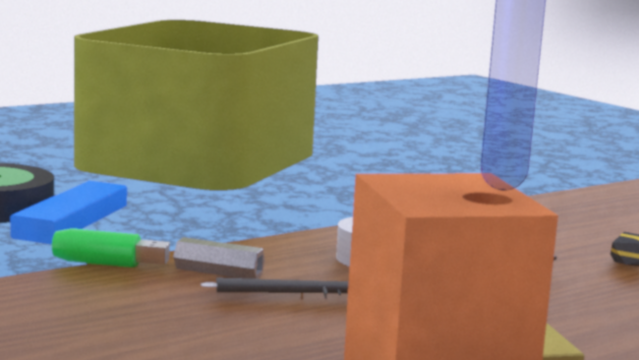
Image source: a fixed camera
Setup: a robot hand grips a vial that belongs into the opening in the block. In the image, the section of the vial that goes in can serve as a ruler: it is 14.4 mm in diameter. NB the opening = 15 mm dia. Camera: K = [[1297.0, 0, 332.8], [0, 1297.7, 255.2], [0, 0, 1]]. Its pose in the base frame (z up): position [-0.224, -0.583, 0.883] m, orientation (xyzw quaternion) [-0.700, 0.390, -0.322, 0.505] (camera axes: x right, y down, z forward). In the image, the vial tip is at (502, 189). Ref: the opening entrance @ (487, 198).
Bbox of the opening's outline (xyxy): [462, 192, 512, 204]
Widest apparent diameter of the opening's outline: 51 px
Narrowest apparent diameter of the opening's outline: 12 px
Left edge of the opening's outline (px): (462, 196)
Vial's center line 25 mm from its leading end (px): (510, 106)
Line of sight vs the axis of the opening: 76.5 deg
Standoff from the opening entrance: 3 mm
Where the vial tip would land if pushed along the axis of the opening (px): (501, 197)
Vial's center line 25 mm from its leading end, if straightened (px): (510, 106)
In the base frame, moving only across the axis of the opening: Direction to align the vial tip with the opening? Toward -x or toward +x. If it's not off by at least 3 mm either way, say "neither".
-x
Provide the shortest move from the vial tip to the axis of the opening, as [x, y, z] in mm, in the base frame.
[-3.7, 3.0, 0.0]
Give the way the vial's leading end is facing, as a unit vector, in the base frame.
[-0.02, -0.01, -1.00]
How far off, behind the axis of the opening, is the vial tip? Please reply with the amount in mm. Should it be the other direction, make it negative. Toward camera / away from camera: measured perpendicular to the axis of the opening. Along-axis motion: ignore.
2
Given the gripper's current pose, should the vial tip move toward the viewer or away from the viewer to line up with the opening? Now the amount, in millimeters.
Toward, 2 mm
